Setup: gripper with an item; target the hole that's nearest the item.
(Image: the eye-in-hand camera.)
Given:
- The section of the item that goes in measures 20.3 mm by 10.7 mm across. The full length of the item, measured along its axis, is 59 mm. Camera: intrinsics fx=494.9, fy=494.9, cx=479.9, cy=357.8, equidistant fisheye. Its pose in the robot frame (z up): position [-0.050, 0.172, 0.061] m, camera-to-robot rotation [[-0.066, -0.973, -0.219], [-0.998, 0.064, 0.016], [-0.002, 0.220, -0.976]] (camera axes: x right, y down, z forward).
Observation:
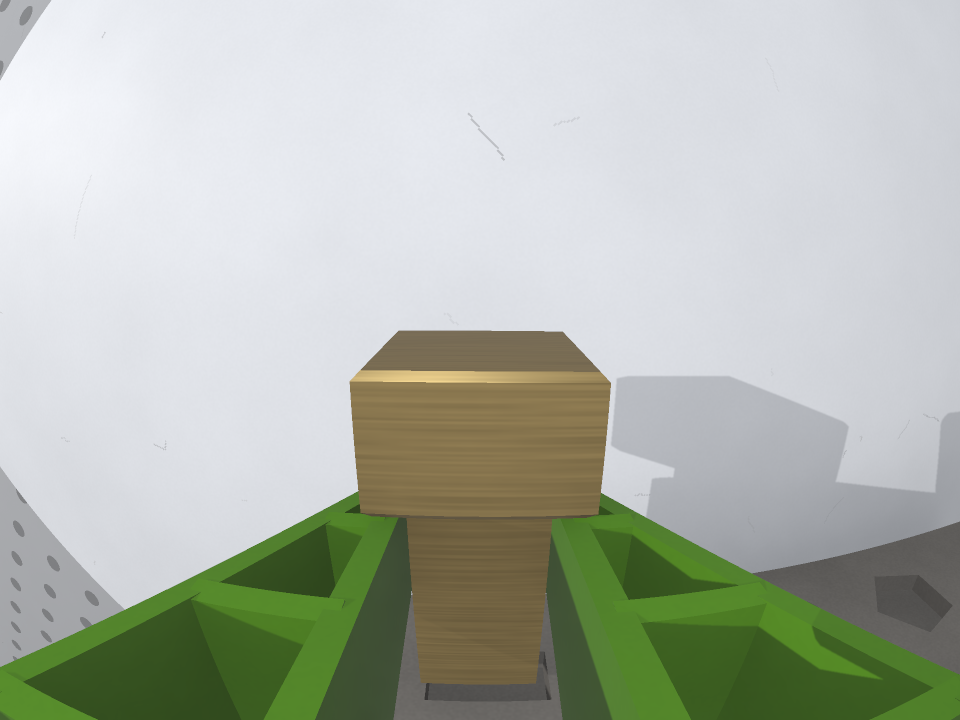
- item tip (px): (478, 663)
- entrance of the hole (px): (487, 675)
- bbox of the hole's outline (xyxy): [424, 651, 551, 699]
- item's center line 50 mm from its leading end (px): (480, 411)
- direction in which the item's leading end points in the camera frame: [-0.01, 0.98, 0.22]
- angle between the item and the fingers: 90.0°
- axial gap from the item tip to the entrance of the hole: 2.4 mm
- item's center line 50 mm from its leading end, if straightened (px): (480, 411)
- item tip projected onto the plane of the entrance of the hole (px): (478, 671)
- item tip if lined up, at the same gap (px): (487, 668)
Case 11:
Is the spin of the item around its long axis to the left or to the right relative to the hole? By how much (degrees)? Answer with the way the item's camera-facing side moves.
0.0°
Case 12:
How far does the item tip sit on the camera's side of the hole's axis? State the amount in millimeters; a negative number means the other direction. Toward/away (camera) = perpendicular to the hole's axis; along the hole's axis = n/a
-1.2
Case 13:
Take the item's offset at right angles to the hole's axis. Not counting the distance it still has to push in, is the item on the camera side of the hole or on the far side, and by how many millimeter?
On the far side, 1.2 mm.
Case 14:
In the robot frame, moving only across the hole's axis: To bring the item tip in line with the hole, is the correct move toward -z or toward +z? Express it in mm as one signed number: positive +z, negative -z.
+1.2
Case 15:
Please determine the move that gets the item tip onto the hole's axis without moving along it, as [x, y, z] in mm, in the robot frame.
[-0.1, -1.7, 1.2]
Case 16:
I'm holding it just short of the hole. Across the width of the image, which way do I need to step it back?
To the right.
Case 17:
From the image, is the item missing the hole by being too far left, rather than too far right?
Yes
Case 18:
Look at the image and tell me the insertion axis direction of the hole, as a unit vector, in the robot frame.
[-1.00, 0.07, 0.00]
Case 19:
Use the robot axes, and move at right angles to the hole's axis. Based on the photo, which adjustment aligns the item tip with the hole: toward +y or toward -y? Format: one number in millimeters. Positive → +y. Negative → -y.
-1.7
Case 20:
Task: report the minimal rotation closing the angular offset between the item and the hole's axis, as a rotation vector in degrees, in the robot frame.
[0, 0, 0]
